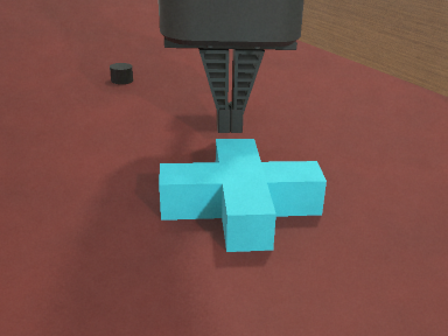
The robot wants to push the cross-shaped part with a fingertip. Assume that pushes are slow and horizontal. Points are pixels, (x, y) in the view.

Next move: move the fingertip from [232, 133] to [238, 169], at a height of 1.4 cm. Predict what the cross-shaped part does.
It slides along with almost no turn.
